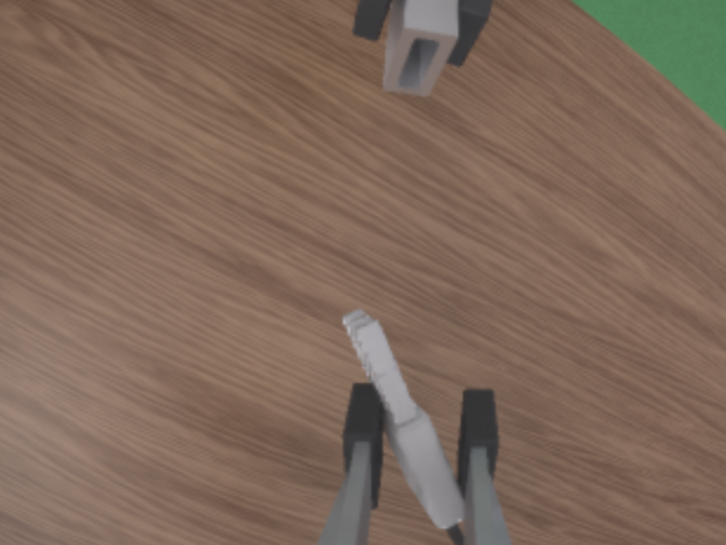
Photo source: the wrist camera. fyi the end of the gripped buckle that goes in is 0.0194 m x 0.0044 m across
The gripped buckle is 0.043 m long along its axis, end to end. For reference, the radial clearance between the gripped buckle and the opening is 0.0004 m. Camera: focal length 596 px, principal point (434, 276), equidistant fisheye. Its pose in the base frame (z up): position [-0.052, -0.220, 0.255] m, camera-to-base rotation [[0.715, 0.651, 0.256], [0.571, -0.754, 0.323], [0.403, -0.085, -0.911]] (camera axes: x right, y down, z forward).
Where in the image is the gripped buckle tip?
(358, 318)

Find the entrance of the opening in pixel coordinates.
(416, 65)

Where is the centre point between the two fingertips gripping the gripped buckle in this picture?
(421, 424)

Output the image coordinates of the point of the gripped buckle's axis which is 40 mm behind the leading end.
(434, 489)

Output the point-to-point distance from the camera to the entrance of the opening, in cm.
12.4 cm

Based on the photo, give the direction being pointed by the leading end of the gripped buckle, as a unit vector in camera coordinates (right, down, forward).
[-0.36, -0.92, -0.18]

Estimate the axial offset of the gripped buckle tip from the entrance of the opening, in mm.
51.3 mm

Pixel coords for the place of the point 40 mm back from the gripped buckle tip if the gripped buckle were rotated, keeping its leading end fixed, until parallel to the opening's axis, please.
(348, 528)

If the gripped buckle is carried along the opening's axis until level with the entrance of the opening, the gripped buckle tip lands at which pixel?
(377, 77)

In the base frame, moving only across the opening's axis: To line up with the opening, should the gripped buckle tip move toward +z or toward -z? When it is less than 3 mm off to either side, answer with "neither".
+z

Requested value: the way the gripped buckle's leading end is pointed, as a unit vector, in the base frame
[-0.90, 0.43, 0.10]

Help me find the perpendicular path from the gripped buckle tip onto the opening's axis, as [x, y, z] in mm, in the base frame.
[4.3, 3.6, 8.4]

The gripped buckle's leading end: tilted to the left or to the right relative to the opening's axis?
left

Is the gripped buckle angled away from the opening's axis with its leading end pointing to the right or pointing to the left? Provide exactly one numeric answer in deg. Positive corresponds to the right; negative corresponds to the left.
-25

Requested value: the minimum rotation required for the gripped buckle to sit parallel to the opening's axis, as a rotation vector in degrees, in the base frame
[-7, -7, -31]

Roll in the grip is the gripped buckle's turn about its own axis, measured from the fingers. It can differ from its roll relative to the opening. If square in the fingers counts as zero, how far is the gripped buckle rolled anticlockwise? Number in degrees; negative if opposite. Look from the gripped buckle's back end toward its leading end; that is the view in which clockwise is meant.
-19

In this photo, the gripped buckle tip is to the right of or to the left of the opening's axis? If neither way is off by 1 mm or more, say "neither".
left

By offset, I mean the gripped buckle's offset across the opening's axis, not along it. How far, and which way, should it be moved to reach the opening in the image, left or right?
8.0 mm right

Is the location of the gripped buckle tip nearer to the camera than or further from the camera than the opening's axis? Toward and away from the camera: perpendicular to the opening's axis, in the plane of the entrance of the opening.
further

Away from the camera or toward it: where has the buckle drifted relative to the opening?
Away from it

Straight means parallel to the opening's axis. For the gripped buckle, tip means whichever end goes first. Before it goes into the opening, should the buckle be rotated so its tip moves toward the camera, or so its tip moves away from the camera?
It should be rotated so its tip moves away from the camera.

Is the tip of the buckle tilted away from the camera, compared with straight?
No
